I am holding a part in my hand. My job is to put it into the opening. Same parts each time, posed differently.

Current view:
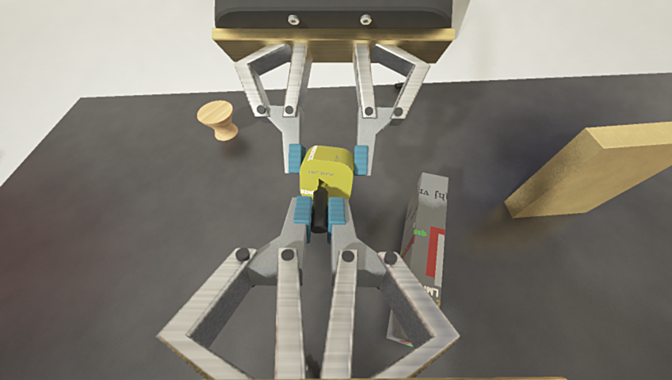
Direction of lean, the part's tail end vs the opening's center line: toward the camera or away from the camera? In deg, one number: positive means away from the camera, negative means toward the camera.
2
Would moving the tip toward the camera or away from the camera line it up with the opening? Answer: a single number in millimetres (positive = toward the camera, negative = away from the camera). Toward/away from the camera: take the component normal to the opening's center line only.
0.0
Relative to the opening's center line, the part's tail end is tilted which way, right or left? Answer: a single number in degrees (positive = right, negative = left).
8

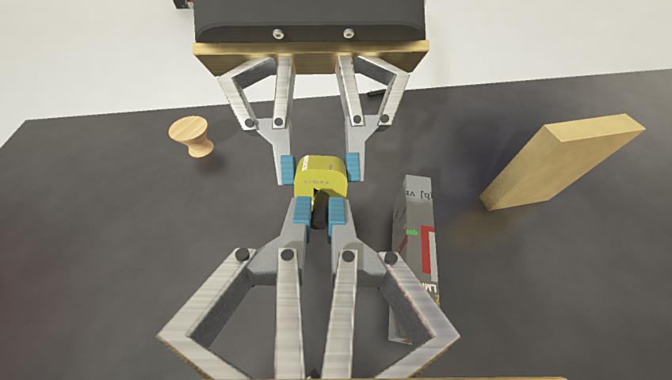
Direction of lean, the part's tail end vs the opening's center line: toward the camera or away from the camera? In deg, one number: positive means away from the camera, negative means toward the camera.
-5
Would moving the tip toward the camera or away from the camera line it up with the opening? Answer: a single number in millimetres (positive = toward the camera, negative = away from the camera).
-1.6
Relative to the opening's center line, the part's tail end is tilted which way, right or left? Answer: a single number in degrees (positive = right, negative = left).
-3
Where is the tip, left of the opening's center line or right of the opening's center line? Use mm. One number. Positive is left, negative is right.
-3.0

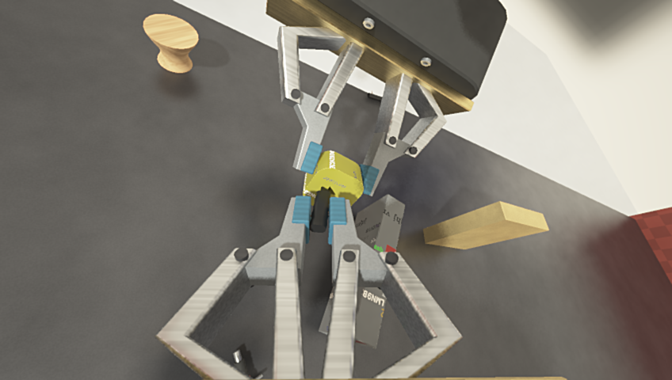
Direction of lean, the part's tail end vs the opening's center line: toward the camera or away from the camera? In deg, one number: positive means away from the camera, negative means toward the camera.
-3
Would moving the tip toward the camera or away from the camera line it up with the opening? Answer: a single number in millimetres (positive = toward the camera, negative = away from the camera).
-2.2
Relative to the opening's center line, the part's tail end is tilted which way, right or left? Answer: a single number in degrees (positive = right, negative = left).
-5
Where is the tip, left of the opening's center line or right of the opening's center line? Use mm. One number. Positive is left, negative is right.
2.9

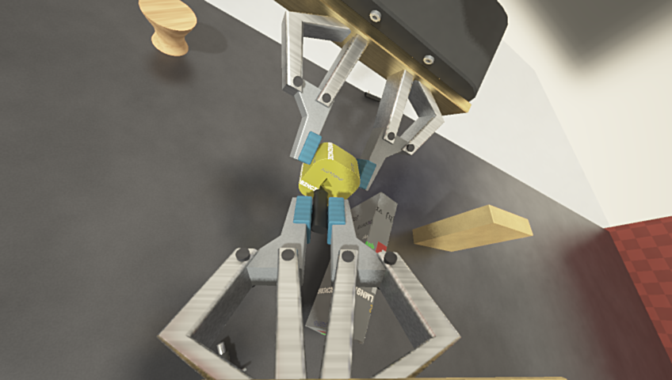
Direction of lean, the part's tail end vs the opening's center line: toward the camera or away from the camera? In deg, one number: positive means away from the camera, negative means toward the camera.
0
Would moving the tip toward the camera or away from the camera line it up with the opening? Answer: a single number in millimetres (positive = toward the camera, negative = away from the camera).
1.1
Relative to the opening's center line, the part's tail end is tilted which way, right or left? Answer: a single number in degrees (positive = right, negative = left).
0
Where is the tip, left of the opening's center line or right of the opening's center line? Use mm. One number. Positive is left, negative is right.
2.6

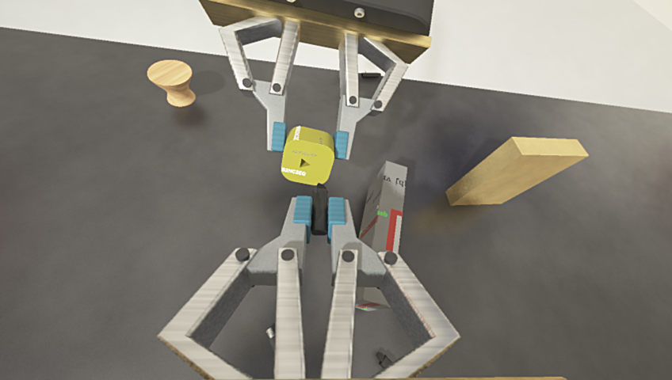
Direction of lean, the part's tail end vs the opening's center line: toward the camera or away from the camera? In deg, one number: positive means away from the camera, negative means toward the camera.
9
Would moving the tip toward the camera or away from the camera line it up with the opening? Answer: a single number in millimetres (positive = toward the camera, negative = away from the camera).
0.4
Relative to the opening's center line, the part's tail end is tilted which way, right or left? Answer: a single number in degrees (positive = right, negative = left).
2
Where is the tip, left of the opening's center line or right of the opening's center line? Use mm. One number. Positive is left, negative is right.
-9.6

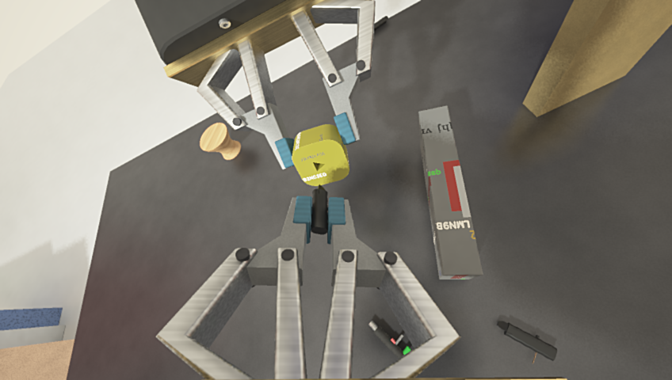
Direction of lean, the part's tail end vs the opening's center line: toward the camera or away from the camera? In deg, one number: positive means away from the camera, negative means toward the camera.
0
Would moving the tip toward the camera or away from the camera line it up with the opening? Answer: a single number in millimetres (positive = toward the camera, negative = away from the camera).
3.8
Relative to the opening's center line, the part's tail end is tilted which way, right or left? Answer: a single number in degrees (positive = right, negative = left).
0
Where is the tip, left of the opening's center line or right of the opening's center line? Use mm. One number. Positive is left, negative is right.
-1.2

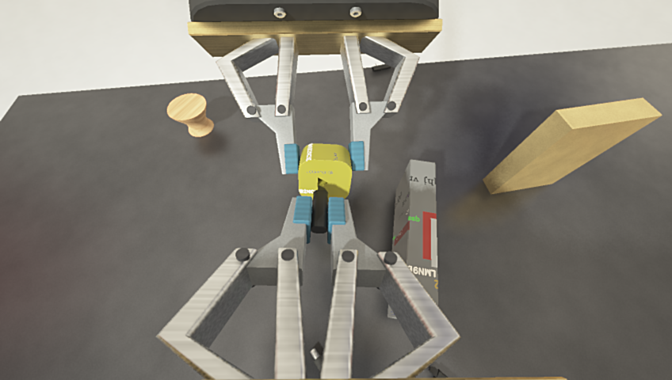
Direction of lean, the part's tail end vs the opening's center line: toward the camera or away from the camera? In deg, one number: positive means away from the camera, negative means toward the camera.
0
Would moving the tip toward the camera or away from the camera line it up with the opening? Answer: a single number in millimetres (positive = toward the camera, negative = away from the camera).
0.0
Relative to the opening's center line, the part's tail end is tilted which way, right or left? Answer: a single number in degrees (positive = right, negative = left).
0
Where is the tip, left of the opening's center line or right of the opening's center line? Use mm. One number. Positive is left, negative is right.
0.0

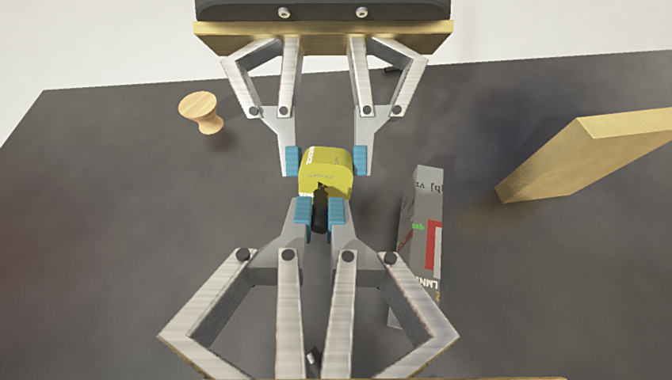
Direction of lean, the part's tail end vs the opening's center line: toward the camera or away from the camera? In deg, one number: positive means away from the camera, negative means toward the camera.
-1
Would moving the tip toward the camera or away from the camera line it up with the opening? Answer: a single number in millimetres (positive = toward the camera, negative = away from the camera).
0.1
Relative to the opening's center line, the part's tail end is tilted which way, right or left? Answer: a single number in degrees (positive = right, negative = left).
3
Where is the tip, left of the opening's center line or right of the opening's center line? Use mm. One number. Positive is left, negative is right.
0.2
